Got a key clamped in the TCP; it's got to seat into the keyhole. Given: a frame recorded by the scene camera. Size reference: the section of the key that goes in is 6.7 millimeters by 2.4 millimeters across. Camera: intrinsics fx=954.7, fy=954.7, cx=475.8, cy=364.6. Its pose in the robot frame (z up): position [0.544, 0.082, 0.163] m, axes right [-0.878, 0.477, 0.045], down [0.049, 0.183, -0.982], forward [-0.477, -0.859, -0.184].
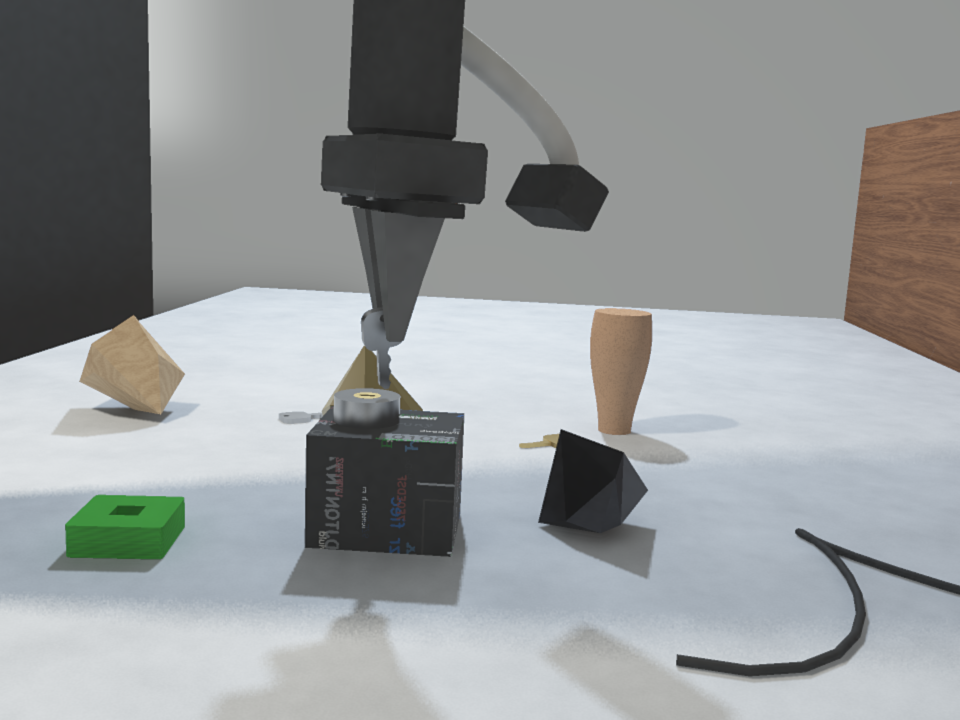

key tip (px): (386, 387)
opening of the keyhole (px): (367, 395)
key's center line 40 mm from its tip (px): (382, 311)
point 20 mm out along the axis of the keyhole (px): (368, 353)
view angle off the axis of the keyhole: 77.3 degrees
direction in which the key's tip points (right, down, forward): [-0.01, 0.86, 0.52]
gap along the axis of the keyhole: 4 mm
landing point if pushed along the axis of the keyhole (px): (385, 396)
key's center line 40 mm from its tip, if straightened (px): (388, 302)

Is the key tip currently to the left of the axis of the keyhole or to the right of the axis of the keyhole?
right

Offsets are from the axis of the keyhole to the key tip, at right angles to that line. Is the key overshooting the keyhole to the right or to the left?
right

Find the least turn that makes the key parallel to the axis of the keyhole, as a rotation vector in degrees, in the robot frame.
[17, -12, 0]

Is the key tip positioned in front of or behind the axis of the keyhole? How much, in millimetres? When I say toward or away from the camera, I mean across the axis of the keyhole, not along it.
in front, 2 mm

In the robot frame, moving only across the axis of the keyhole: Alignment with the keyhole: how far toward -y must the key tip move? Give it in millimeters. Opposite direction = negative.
+5

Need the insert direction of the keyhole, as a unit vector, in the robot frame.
[0.00, 0.00, -1.00]

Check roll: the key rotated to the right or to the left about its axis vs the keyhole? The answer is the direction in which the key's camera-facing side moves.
right

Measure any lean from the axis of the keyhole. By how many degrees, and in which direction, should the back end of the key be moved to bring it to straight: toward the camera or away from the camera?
20.2°, away from the camera

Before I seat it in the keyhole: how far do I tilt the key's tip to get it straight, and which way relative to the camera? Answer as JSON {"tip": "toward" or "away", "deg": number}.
{"tip": "toward", "deg": 20.2}

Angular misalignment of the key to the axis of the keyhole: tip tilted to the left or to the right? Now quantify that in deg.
right, 3.9 degrees

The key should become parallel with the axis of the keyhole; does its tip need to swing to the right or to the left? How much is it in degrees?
left, 3.9 degrees

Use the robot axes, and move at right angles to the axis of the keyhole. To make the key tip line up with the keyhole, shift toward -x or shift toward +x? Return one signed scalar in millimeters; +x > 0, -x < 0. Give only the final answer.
+7
